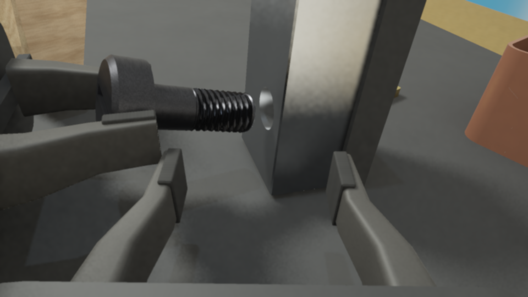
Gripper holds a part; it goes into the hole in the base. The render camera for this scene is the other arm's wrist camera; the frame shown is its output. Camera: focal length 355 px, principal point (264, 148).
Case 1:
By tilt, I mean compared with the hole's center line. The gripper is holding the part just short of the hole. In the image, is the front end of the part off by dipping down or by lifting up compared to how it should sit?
down
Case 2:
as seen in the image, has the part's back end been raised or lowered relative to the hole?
it's been raised.
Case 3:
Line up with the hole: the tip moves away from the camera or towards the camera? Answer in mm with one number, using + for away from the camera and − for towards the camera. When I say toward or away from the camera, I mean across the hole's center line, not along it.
-0.8
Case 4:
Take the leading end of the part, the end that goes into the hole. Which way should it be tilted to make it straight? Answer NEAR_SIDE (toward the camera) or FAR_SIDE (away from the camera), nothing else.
NEAR_SIDE
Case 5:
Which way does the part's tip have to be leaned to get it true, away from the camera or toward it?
Toward
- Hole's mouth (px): (266, 108)
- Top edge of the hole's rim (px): (264, 87)
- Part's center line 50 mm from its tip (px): (142, 106)
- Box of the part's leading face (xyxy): [236, 94, 255, 131]
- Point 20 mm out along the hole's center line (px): (227, 111)
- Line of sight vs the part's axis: 59°
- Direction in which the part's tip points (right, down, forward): [0.83, 0.00, 0.56]
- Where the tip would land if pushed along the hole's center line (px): (266, 111)
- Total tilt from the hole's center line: 17°
